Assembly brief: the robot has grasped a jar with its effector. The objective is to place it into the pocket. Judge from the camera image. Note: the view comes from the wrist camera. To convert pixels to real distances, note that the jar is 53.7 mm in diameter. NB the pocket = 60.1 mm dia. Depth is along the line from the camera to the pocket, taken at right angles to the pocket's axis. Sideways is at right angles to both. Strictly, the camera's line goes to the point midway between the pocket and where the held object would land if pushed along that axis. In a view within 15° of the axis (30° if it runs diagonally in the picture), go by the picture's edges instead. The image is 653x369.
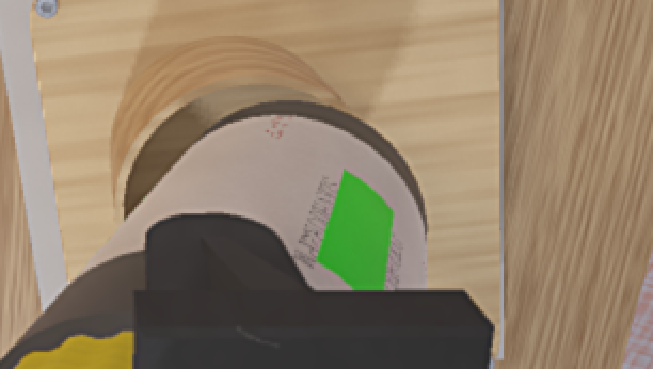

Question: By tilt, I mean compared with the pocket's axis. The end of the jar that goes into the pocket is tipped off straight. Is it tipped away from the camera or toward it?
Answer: away
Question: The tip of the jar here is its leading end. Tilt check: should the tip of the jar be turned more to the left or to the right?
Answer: left
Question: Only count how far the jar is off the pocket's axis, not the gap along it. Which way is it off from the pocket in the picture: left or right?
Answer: Right
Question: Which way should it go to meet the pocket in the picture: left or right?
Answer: Left
